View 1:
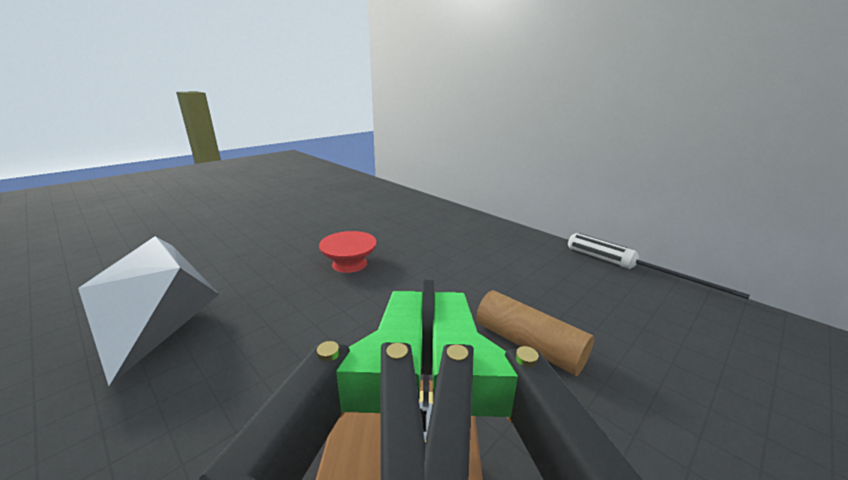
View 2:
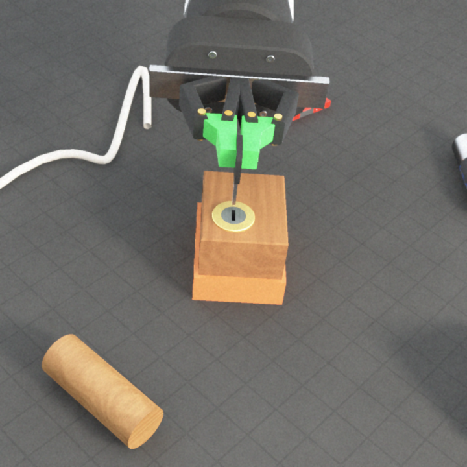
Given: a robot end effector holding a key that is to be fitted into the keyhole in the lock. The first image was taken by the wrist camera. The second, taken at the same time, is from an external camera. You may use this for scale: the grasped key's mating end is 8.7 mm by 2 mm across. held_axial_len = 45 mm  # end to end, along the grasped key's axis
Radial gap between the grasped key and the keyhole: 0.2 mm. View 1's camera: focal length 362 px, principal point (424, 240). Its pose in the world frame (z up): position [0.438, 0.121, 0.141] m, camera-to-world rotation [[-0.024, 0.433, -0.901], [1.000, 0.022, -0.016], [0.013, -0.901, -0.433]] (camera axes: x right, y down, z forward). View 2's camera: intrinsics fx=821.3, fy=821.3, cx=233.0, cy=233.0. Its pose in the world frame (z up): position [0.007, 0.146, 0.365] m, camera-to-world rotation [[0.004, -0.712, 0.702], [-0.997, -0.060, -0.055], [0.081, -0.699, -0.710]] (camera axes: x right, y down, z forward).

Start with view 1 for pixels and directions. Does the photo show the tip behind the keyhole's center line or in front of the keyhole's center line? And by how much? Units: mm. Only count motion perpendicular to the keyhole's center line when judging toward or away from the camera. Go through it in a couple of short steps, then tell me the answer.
View 1: tip at (425, 407), keyhole at (423, 419)
View 2: tip at (233, 203), keyhole at (233, 215)
Let g be the gap along the axis, d the offset away from view 1's camera, and s the offset to the right in view 1
s ≈ 0.7 mm
In view 1 it looks 3.8 mm out along the axis: 0.61 g + 0.79 d = 3.8
In view 2 it looks 6.8 mm out along the axis: 0.72 g - 0.69 d - 0.06 s = 6.8
Solving: g = 8.1 mm, d = -1.5 mm
So: In front, 1.5 mm
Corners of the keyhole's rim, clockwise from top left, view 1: (420, 408), (426, 408), (426, 432), (419, 431)
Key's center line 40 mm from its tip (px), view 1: (428, 307)
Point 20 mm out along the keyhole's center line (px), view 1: (424, 377)
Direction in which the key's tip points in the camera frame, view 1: [-0.02, 0.90, 0.43]
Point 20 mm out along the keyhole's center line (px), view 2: (236, 190)
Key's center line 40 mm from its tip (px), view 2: (239, 150)
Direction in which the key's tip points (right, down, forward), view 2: [-0.08, 0.69, 0.72]
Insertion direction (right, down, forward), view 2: [-0.08, 0.70, 0.71]
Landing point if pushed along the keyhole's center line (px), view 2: (232, 213)
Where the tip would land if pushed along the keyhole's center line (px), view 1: (425, 423)
